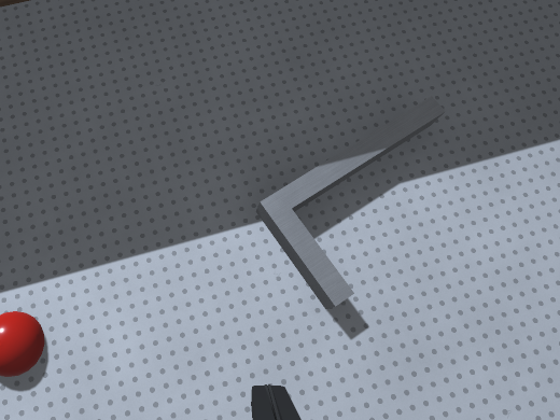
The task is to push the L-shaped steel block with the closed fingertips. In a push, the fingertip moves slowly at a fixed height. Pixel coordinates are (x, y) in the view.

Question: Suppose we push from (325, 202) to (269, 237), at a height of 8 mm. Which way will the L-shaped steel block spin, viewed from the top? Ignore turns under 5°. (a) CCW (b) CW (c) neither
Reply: c

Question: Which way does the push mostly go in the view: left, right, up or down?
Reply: left
